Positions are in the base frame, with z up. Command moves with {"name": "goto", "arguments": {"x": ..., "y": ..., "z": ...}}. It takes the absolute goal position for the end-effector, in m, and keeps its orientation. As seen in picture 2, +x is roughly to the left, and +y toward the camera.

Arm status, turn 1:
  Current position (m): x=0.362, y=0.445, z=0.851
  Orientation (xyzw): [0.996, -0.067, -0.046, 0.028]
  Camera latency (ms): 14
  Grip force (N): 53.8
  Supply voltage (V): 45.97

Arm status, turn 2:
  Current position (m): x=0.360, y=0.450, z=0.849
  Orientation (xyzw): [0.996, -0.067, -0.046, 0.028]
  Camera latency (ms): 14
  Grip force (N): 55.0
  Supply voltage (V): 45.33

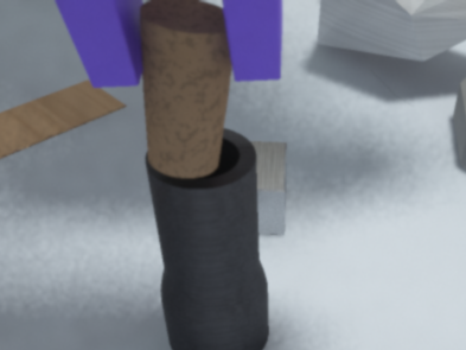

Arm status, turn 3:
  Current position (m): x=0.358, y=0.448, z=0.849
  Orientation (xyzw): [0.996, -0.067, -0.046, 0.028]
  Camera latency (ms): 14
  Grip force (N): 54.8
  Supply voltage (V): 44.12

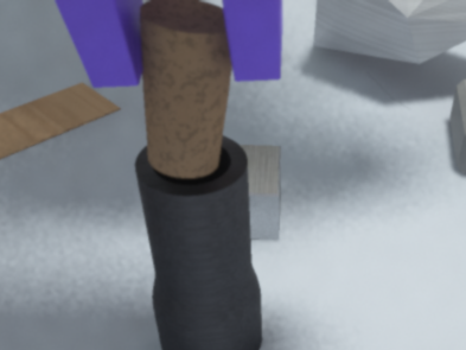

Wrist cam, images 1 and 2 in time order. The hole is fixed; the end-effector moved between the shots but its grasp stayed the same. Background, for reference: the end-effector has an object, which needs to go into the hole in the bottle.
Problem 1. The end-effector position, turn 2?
x=0.360, y=0.450, z=0.849
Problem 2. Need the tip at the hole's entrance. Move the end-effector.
{"name": "goto", "arguments": {"x": 0.357, "y": 0.445, "z": 0.846}}
